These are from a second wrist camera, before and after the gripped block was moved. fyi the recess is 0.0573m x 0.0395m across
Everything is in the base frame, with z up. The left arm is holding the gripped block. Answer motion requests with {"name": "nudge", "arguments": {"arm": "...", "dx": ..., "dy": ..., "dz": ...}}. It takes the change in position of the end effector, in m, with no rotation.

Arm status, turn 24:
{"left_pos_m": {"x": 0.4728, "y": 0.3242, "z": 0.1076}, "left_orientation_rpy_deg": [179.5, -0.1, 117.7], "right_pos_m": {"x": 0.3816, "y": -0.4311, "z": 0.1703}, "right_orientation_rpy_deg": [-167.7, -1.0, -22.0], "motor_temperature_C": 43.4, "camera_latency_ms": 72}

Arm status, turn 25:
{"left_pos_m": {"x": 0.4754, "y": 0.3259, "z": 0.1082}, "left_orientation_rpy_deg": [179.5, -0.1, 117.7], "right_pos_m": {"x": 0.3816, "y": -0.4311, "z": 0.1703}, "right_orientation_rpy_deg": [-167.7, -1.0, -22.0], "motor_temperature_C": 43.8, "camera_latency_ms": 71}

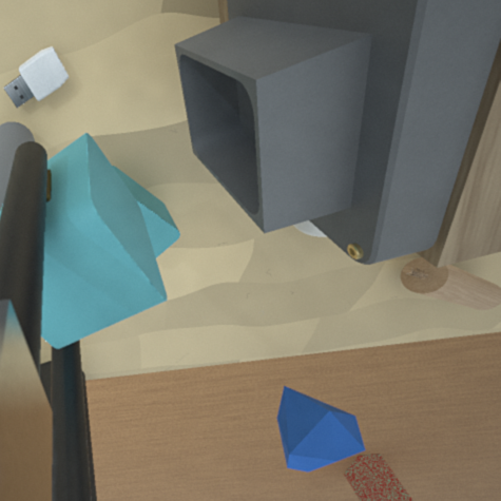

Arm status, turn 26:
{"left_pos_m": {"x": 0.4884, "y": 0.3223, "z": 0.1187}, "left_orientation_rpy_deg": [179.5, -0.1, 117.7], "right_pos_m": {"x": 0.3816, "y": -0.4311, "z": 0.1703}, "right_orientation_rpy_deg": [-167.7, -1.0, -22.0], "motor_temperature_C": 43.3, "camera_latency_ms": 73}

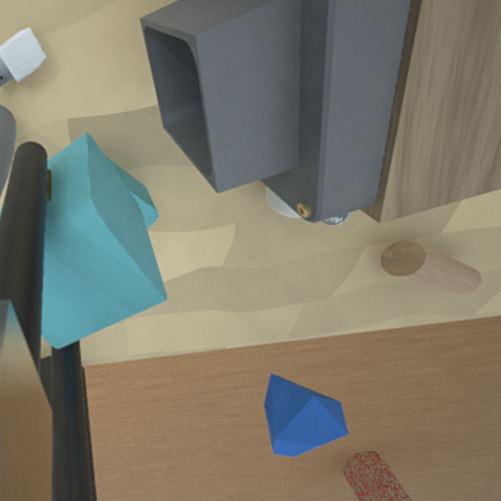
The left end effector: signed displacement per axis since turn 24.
{"x": 0.0156, "y": -0.0019, "z": 0.0111}

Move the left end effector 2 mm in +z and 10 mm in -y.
{"name": "nudge", "arguments": {"arm": "left", "dx": 0.0000, "dy": -0.0100, "dz": 0.0020}}
